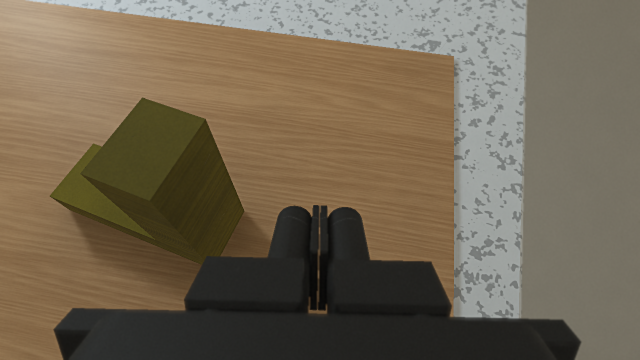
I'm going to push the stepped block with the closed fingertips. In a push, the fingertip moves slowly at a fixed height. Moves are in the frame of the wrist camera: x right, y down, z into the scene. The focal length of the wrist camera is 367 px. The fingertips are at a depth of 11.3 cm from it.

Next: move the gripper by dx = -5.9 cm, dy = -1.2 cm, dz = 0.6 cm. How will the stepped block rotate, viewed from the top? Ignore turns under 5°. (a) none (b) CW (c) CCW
b
